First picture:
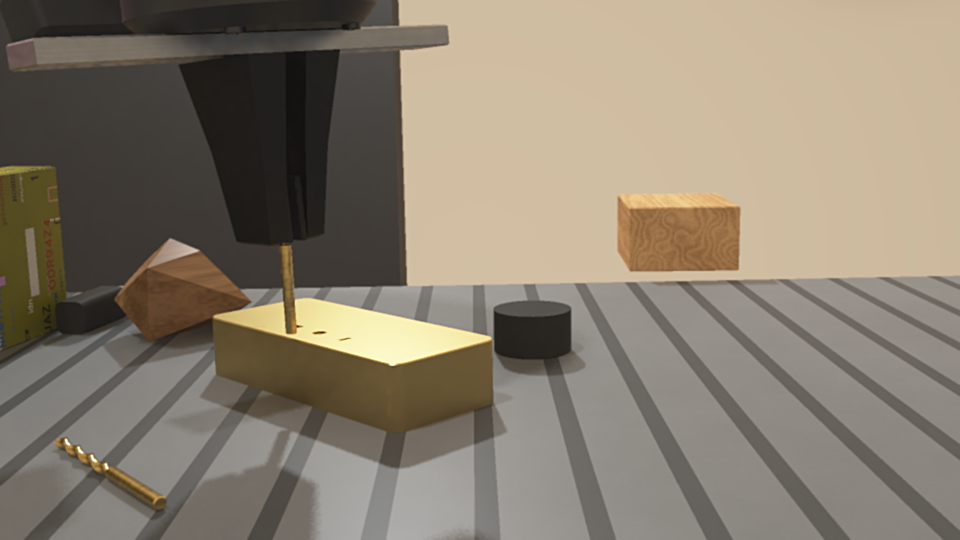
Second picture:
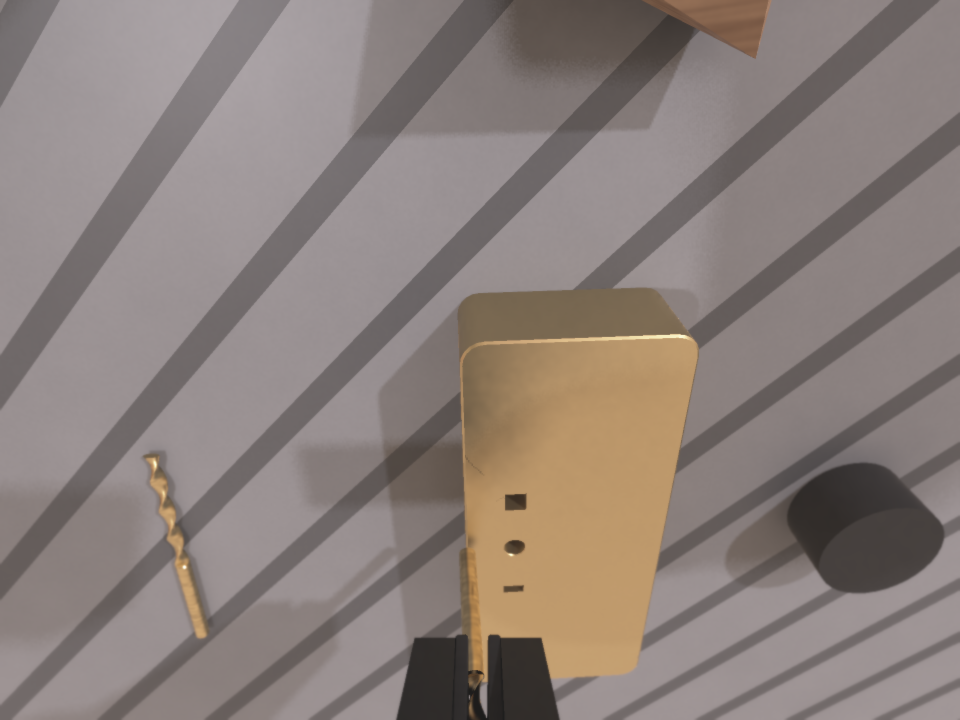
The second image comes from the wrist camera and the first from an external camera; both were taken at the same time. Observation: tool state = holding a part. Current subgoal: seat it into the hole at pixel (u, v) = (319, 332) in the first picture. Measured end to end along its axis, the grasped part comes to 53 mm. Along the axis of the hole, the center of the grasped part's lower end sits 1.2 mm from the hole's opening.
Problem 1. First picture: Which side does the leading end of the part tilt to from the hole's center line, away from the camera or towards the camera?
Towards
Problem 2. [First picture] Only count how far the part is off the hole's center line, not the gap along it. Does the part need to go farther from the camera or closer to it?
Farther from the camera, by 4.5 mm.
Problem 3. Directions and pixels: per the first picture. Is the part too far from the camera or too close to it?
Too close to the camera, by 4.5 mm.
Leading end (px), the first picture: (291, 333)
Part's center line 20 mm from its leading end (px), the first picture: (286, 259)
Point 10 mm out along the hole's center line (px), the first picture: (317, 296)
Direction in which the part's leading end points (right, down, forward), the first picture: [0.05, 0.99, 0.13]
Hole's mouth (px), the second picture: (514, 547)
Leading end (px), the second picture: (467, 552)
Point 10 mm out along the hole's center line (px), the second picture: (520, 594)
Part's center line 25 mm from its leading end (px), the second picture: (474, 685)
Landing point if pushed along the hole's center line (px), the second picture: (467, 547)
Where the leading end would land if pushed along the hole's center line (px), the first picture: (291, 338)
